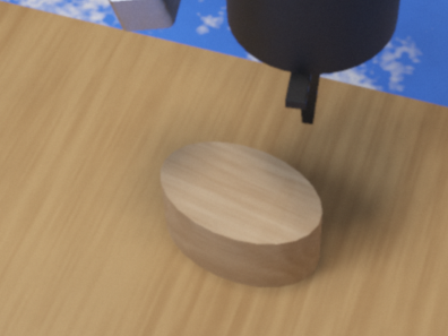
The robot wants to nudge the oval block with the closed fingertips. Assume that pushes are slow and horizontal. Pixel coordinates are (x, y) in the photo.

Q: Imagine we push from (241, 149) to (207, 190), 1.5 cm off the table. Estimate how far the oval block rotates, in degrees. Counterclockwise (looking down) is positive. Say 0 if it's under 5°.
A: 19
